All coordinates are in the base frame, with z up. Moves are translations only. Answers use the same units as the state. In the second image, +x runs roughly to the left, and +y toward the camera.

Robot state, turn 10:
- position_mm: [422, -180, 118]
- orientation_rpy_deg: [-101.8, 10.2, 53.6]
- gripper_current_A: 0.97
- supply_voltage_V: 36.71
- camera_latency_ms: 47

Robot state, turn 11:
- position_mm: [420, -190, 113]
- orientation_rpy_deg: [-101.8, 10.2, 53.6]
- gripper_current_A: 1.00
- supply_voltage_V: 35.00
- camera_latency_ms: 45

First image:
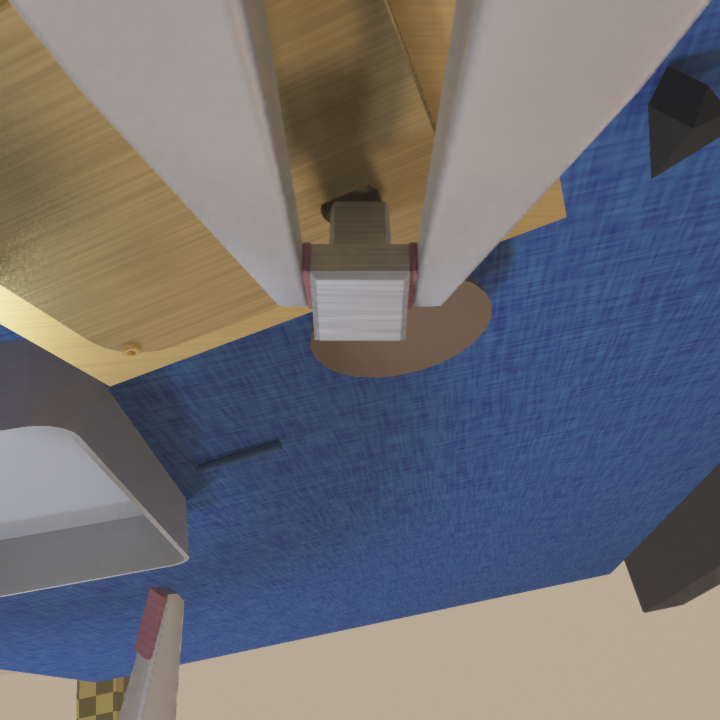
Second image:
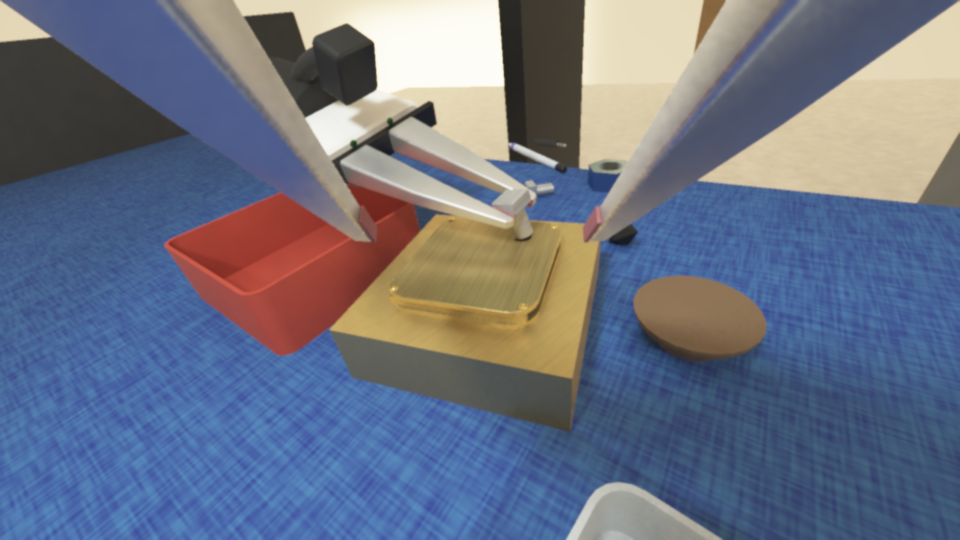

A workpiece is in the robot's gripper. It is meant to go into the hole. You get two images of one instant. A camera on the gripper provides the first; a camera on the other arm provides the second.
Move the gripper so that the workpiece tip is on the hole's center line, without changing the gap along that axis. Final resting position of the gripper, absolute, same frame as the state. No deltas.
[422, -189, 113]
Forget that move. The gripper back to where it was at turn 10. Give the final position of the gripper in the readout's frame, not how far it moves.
[422, -180, 118]
